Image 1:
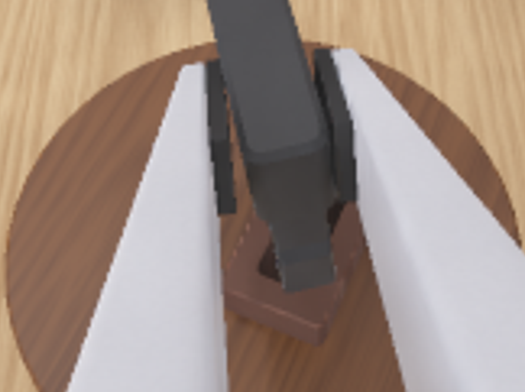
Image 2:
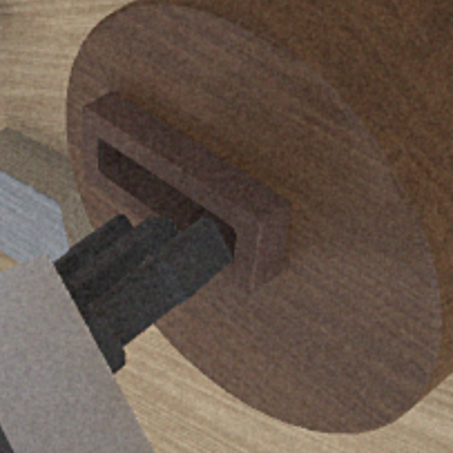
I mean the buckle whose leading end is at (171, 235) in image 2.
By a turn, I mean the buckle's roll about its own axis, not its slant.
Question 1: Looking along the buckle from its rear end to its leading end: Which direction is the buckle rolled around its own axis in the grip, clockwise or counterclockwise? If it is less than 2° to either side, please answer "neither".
Counterclockwise
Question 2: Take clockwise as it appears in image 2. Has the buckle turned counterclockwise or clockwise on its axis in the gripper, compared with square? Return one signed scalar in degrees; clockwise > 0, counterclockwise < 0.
-6
